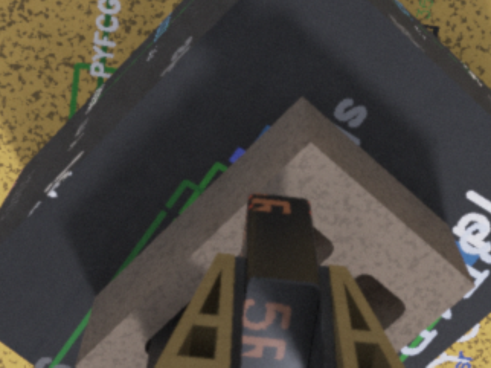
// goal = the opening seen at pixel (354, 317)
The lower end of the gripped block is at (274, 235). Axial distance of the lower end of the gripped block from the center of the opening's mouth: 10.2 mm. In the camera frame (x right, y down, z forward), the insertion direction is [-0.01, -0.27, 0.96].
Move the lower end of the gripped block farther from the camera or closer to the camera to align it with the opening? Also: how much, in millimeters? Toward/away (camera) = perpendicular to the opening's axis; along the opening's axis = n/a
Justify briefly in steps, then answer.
Leading end at (274, 235), opening at (354, 317)
Gap along the axis ≈ 10.2 mm
Pushed straight in, it lands at (272, 206)
Its miss has a component of 121.6 px closer to the camera
Scale that way ≈ 4.17 px/mm
Offset = 121.6 / 4.17 = 29.2 mm
Final answer: 29.2 mm farther
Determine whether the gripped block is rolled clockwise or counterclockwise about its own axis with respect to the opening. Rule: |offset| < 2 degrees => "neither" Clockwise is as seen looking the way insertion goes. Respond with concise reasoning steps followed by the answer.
Across its leading end, its midline runs from (243, 232) to (305, 238)
Matched to the opening, that would run from (251, 216) to (296, 253)
So it's rolled about 37° counterclockwise
Final answer: Counterclockwise
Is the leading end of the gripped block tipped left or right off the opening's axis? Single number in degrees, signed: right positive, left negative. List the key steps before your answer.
Leading end at (274, 235)
20 mm back along its center line: (277, 307)
If it were straight, that would be at (279, 305)
The difference has a component of 2.1 px left
At about 6.09 px/mm, that's 2.1 / 6.09 = 0.3 mm
Its tail end leans asin(0.3 / 20) = 1° that way, so its leading end points right
Final answer: 1
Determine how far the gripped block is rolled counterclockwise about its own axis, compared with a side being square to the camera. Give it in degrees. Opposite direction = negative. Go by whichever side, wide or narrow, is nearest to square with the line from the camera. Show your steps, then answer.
Across its leading end, its midline runs from (243, 232) to (305, 238)
Square to the camera, that would run from (243, 236) to (305, 234)
So it's rolled about 9° clockwise
Final answer: -9
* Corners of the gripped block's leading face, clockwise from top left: (248, 191), (311, 198), (299, 277), (238, 271)
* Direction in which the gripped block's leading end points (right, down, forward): [0.01, -0.28, 0.96]
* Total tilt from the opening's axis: 1 degree
